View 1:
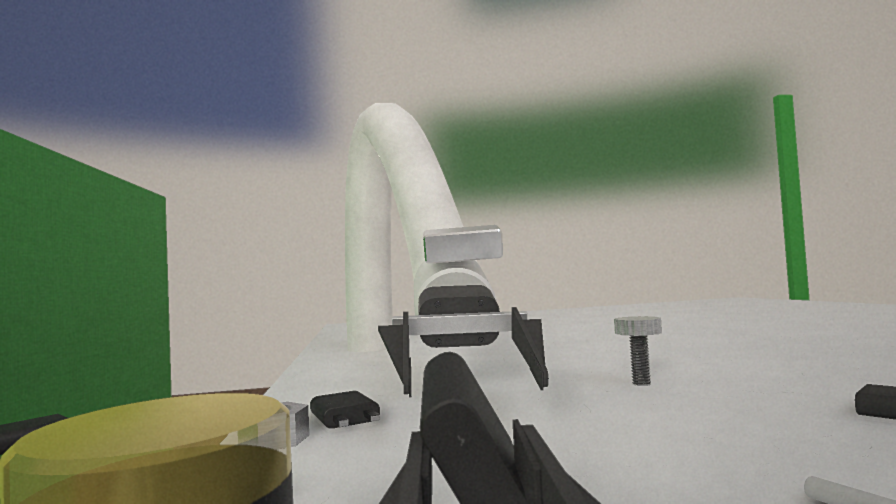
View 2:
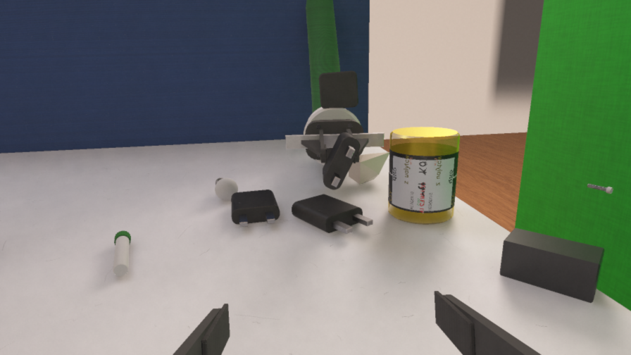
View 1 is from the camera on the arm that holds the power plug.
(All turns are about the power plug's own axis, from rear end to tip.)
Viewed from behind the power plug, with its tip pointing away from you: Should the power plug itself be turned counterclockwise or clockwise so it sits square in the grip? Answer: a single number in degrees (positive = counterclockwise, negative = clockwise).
-27
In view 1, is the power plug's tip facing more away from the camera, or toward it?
Away
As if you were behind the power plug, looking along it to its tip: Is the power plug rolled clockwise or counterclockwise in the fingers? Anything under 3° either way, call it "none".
Counterclockwise
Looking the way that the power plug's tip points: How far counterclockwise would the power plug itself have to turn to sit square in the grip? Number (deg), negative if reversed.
-27
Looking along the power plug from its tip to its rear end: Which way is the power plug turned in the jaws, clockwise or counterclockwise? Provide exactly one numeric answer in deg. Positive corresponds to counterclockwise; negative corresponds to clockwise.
-27
